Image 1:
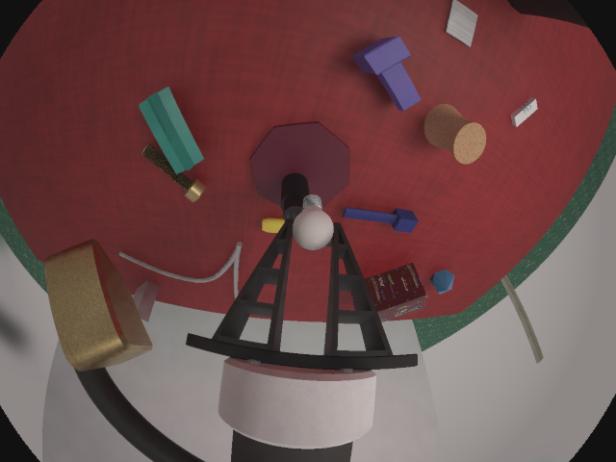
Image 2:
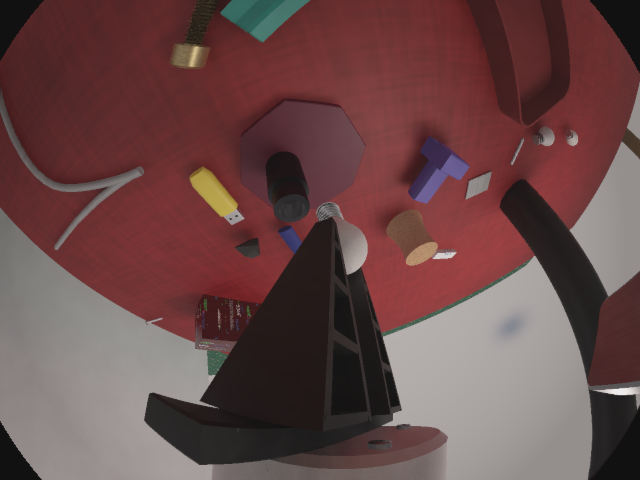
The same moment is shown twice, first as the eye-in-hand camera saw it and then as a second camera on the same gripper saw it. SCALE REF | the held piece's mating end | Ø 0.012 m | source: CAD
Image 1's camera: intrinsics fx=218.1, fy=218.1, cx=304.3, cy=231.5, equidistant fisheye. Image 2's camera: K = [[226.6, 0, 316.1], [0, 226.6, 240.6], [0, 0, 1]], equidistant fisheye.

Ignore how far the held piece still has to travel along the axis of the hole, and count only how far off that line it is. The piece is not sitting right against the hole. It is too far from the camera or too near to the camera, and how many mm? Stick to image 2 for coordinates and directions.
Too far from the camera, by 5.4 mm.
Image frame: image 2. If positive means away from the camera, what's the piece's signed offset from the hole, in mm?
+5.4 mm
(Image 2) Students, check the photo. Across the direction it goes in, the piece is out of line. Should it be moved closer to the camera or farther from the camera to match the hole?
Closer
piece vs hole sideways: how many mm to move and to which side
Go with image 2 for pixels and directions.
16.8 mm, left
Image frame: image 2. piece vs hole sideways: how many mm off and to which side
16.8 mm, right
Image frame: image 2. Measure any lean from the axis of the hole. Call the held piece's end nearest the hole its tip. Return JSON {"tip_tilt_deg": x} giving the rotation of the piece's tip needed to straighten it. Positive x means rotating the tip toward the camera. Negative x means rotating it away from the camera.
{"tip_tilt_deg": 4}
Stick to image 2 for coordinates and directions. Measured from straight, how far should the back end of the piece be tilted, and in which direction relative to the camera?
4°, away from the camera
